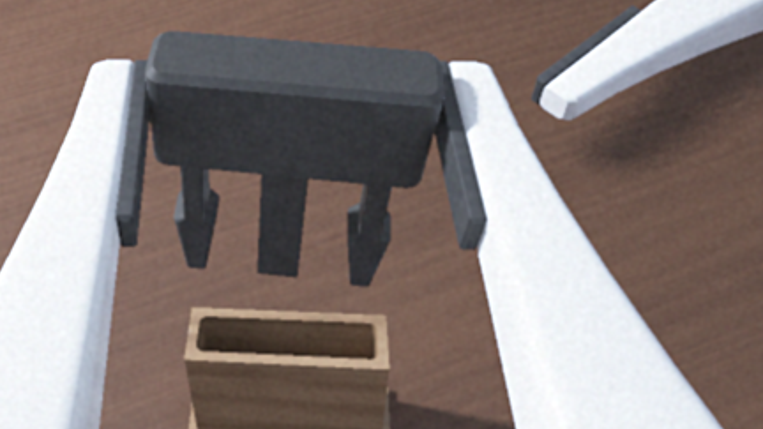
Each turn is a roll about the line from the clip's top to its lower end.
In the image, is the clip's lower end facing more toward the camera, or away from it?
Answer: away
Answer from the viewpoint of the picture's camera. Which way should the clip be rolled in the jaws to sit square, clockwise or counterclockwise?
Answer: counterclockwise
